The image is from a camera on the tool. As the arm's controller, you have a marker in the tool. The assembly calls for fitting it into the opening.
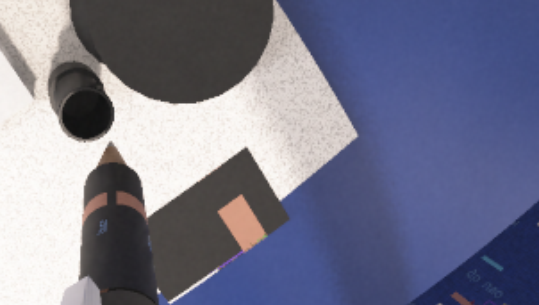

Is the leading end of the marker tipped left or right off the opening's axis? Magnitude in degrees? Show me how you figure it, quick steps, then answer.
Leading end at [110, 143]
50 mm back along its center line: [114, 208]
If it were straight, that would be at [134, 186]
The difference has a component of 19.2 px left
At about 3.52 px/mm, that's 19.2 / 3.52 = 5.5 mm
Its back end leans asin(5.5 / 50) = 6° that way, so its leading end points right
Answer: 6° right
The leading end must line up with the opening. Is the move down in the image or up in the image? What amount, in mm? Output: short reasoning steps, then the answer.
Leading end at [110, 143], opening at [86, 114]
Gap along the axis ≈ 13.7 mm
Pushed straight in, it lands at [106, 134]
Its miss has a component of 20.4 px down in the image
Scale that way ≈ 2.56 px/mm
Offset = 20.4 / 2.56 = 8.0 mm
Answer: 8.0 mm up
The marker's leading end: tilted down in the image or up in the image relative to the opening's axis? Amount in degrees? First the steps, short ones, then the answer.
Leading end at [110, 143]
50 mm back along its center line: [114, 208]
If it were straight, that would be at [134, 186]
The difference has a component of 22.2 px down in the image
At about 3.37 px/mm, that's 22.2 / 3.37 = 6.6 mm
Its back end leans asin(6.6 / 50) = 8° that way, so its leading end points up in the image
Answer: 8° up
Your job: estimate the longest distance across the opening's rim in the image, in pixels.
50
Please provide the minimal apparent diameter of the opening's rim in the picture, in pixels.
48
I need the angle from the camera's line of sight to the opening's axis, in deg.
12
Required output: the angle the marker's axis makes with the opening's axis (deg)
10
